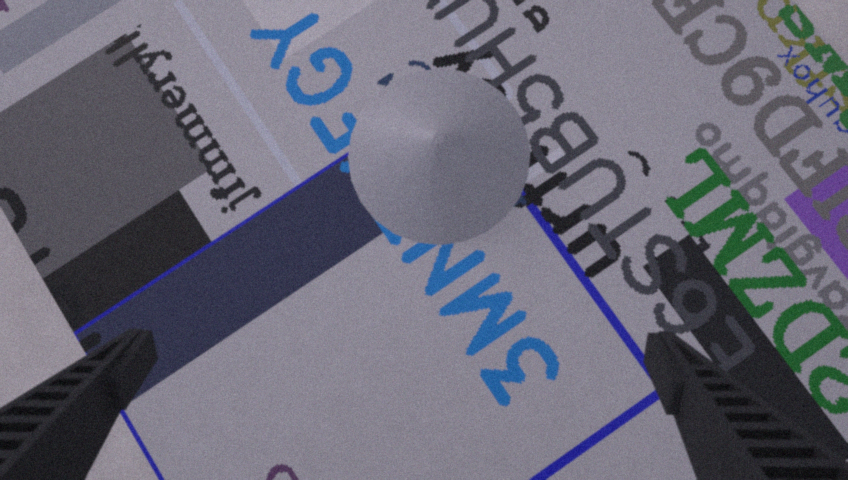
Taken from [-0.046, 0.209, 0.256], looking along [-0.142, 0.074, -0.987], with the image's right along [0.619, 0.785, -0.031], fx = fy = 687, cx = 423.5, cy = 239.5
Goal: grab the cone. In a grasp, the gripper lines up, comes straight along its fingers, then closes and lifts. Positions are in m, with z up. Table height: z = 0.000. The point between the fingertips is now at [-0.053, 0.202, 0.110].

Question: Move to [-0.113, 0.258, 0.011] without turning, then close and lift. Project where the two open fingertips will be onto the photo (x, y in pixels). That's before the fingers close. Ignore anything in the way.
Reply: [298, 126] and [574, 125]

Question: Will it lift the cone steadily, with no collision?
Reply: No.

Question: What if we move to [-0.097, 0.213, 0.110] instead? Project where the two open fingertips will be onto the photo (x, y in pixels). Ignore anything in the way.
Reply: [83, 155] and [547, 154]

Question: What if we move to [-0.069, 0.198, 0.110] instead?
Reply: [99, 296] and [578, 298]

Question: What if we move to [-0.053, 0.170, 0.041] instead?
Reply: [165, 410] and [499, 413]

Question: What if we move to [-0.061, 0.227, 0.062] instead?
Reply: [281, 268] and [644, 269]

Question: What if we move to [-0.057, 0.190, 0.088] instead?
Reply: [145, 363] and [569, 366]

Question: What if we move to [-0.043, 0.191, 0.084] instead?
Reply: [187, 407] and [607, 410]

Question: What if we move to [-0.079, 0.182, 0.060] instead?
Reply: [122, 318] and [479, 319]
